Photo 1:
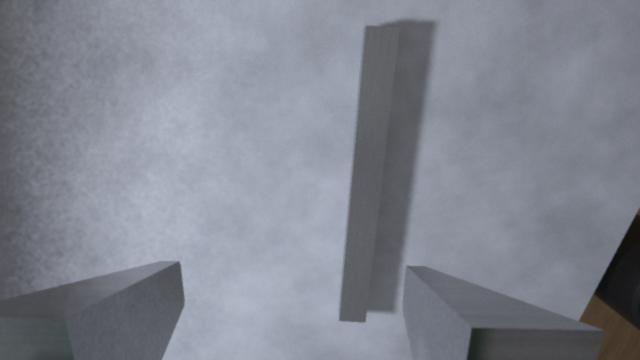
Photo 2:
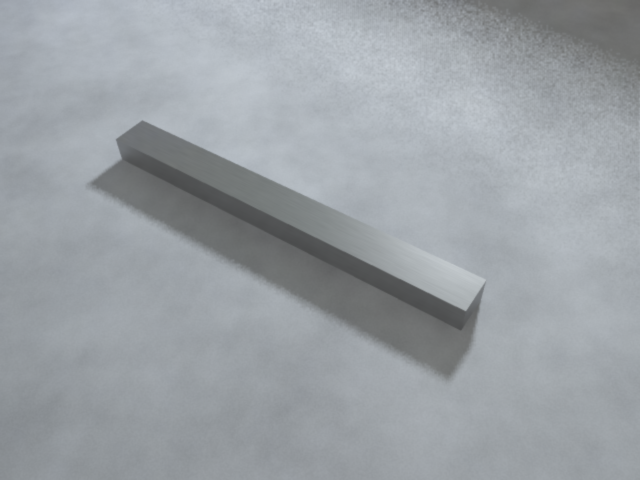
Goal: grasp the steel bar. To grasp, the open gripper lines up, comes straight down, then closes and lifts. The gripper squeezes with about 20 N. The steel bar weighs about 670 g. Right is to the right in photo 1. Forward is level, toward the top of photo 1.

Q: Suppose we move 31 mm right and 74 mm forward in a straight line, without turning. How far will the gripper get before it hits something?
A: All the way
